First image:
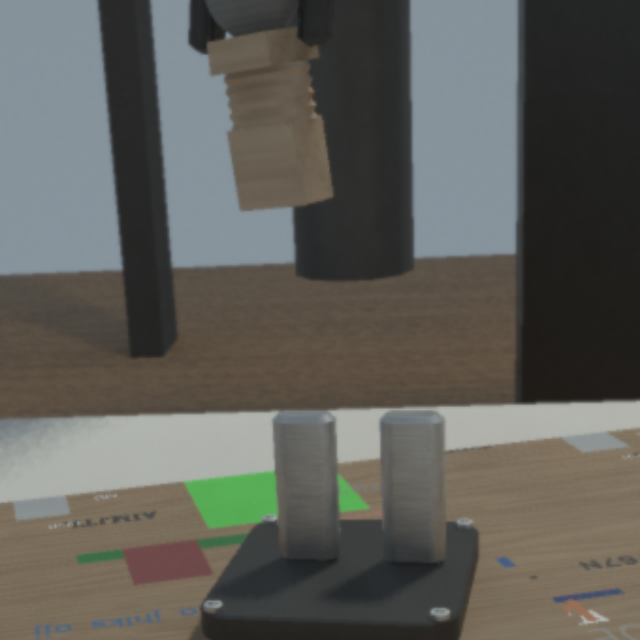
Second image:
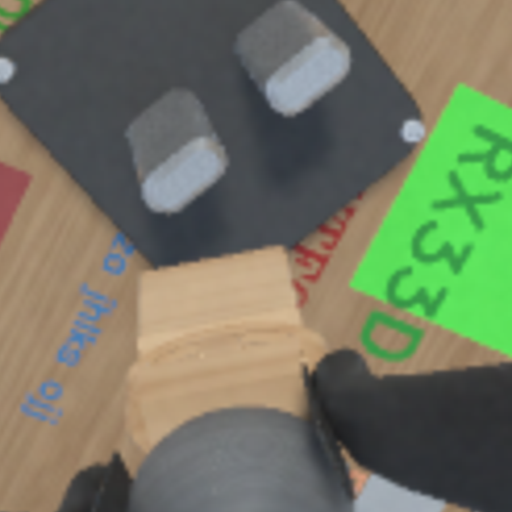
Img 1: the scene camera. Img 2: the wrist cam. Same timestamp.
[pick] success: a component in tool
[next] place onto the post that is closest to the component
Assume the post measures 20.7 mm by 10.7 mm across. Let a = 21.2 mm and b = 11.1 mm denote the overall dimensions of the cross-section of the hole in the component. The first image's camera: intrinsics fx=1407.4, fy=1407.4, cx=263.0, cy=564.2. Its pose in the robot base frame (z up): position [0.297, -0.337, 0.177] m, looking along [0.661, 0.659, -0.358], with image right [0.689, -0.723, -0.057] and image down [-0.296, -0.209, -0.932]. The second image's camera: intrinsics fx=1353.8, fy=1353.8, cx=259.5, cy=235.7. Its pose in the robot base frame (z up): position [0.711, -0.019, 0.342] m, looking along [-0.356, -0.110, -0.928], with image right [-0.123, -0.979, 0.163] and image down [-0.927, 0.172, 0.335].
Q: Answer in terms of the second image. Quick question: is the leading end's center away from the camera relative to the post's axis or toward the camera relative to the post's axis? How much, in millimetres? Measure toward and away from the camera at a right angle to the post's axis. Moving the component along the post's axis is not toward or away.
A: Away, 0.9 mm

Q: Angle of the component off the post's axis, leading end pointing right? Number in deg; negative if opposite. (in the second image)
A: 6

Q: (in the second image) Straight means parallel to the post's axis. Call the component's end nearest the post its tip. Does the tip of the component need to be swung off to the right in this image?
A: No.

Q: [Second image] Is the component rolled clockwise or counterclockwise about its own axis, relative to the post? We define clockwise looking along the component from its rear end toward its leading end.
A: Clockwise

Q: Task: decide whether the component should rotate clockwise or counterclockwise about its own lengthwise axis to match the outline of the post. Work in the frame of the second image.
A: Counterclockwise

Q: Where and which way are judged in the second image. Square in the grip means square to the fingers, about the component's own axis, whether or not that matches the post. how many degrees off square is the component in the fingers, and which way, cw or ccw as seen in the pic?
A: 14° cw

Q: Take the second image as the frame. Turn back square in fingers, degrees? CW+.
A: -14°

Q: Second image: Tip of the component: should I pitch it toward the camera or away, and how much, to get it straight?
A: Away, 2°

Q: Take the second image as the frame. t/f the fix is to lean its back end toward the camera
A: true
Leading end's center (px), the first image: [286, 204]
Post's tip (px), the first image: [303, 412]
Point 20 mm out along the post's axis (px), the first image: [300, 351]
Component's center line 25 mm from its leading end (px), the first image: [273, 119]
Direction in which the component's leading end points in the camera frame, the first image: [0.16, 0.93, 0.33]
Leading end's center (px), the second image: [219, 298]
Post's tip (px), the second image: [185, 178]
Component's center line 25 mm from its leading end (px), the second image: [226, 368]
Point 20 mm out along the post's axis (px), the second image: [196, 207]
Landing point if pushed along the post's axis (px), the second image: [178, 185]
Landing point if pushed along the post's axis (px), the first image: [296, 412]
